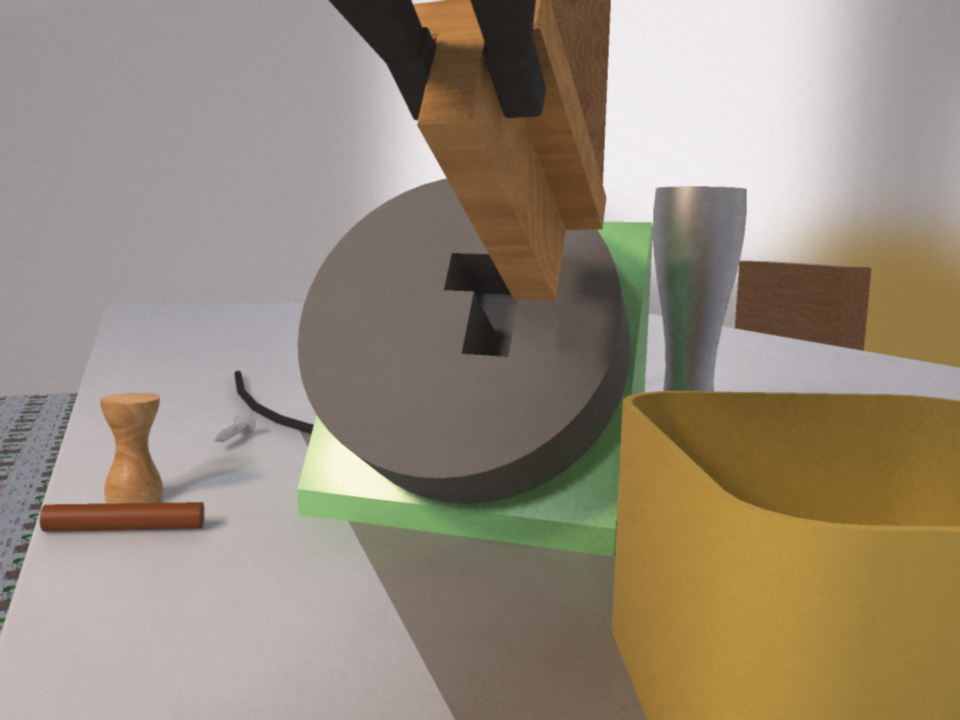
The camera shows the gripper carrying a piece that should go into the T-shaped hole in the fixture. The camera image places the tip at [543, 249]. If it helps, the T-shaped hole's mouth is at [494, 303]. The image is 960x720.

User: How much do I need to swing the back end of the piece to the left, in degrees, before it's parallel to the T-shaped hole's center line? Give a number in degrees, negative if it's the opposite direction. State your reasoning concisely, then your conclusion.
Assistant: Tip at [543, 249]
50 mm back along its center line: [503, 158]
If it were straight, that would be at [511, 158]
The difference has a component of 7.5 px to the left
At about 3.59 px/mm, that's 7.5 / 3.59 = 2.1 mm
Its back end leans asin(2.1 / 50) = 2° that way, so its tip points to the right
Answer: -2
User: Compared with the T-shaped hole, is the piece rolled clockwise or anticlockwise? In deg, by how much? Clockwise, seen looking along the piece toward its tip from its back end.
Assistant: anticlockwise, 1 deg
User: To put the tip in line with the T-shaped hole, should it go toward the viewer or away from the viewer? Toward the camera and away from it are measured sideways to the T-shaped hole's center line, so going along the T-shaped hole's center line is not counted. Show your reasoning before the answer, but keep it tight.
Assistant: Tip at [543, 249], T-shaped hole at [494, 303]
Gap along the axis ≈ 37.3 mm
Pushed straight in, it lands at [561, 300]
Its miss has a component of 24.0 px toward the viewer
Scale that way ≈ 2.32 px/mm
Offset = 24.0 / 2.32 = 10.3 mm
Answer: away
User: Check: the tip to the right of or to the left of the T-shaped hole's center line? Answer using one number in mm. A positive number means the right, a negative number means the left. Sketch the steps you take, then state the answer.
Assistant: Tip at [543, 249], T-shaped hole at [494, 303]
Gap along the axis ≈ 37.3 mm
Pushed straight in, it lands at [561, 300]
Its miss has a component of 62.9 px to the right
Scale that way ≈ 2.67 px/mm
Offset = 62.9 / 2.67 = 23.6 mm
Answer: 23.6
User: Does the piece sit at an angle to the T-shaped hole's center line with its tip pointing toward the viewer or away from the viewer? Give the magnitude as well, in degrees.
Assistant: toward, 1 deg
